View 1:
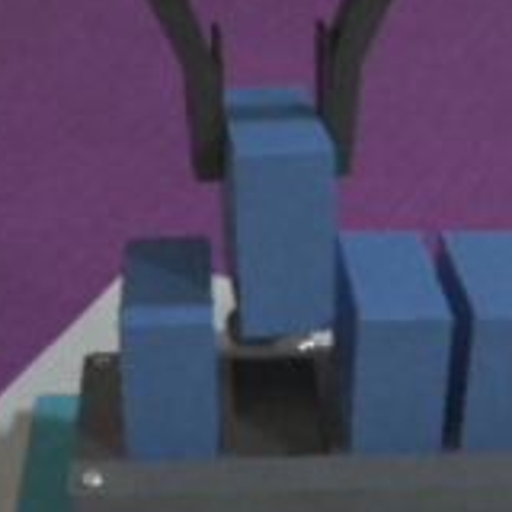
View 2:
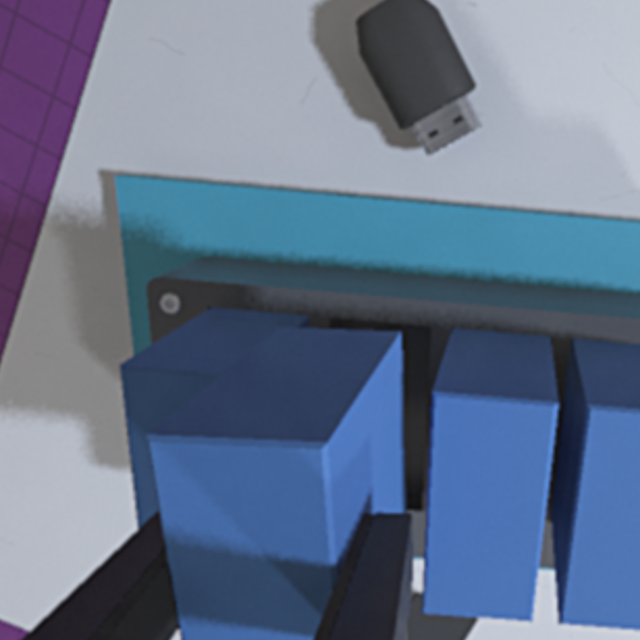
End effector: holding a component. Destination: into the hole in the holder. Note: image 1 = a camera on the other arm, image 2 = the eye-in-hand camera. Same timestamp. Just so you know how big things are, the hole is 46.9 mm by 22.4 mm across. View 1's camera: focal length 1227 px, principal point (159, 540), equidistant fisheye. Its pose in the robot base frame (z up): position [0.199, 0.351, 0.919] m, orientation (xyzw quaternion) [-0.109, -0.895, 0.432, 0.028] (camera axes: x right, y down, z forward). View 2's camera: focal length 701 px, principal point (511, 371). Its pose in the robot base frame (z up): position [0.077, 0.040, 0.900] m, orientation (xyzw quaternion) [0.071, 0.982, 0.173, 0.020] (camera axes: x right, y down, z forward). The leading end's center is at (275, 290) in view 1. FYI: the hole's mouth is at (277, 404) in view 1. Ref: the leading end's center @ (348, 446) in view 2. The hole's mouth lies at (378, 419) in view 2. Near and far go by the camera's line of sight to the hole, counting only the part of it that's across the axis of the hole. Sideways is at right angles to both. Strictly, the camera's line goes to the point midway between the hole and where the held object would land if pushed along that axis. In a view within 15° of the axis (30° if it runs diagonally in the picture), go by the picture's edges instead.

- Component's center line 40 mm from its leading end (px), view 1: (270, 138)
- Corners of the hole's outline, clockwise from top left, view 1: (230, 358), (313, 356), (331, 456), (237, 458)
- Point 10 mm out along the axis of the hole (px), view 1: (278, 370)
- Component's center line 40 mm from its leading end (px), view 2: (270, 577)
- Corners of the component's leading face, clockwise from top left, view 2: (284, 329), (398, 334), (405, 550), (304, 545)
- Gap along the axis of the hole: 28.6 mm
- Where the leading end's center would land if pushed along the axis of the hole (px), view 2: (377, 390)
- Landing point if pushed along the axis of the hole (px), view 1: (274, 389)
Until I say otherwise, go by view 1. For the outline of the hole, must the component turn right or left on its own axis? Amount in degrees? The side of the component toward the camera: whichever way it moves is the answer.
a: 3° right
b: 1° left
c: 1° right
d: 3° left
d
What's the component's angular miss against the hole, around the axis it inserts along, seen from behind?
3 degrees counterclockwise
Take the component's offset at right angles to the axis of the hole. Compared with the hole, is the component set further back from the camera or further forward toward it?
Further back
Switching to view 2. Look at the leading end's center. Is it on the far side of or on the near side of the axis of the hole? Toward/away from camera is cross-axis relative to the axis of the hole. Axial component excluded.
Near side
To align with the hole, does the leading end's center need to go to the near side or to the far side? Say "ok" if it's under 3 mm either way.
Far side
